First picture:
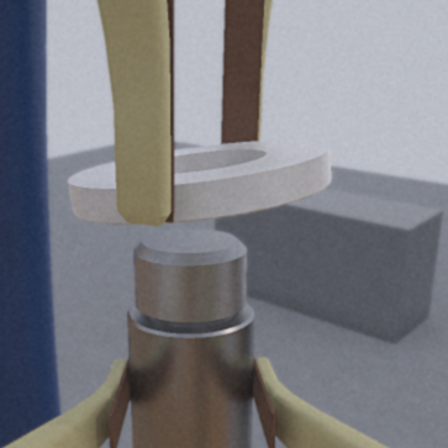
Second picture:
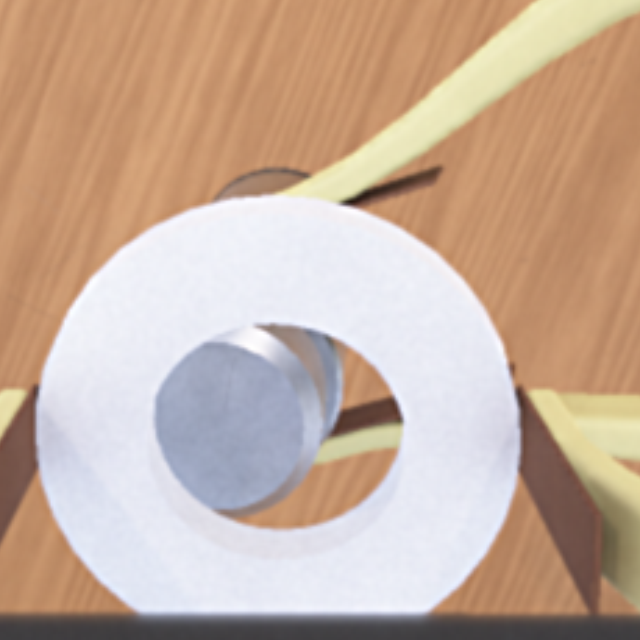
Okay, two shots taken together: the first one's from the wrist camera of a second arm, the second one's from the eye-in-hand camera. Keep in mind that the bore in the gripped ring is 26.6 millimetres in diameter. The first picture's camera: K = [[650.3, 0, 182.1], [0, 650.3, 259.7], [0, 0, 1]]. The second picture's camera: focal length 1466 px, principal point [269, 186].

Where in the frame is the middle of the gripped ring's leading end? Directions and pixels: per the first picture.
[200, 192]
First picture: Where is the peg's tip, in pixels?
[189, 240]
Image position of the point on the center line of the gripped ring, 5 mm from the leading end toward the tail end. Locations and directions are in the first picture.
[197, 167]
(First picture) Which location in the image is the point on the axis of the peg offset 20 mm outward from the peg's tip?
[188, 145]
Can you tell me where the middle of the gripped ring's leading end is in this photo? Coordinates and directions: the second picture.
[278, 418]
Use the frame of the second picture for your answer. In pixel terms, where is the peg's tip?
[216, 426]
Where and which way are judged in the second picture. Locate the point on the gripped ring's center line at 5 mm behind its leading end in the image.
[276, 439]
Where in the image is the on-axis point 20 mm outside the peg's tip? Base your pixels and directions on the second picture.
[192, 494]
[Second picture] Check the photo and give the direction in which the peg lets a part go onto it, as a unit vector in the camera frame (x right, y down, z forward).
[0.08, -0.18, 0.98]
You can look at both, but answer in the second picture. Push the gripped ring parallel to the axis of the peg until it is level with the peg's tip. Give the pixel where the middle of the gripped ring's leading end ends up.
[286, 382]
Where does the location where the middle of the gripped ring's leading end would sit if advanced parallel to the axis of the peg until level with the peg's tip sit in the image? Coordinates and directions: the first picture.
[201, 252]
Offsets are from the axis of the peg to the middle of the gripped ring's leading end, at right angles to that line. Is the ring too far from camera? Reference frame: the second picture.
No
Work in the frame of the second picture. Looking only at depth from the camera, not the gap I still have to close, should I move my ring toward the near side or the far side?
Toward the far side.
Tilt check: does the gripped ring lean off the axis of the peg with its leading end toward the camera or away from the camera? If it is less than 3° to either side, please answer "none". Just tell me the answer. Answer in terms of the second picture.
toward
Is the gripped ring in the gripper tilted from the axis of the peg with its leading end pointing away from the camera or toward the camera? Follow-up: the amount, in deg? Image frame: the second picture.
5.5° toward
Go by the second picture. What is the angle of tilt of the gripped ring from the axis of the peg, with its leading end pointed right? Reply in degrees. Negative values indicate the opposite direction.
-3.4
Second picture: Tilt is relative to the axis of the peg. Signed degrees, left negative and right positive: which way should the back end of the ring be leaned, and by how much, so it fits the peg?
-3.4°
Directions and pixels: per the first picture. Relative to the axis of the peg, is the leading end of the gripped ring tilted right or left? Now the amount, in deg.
6.5° right
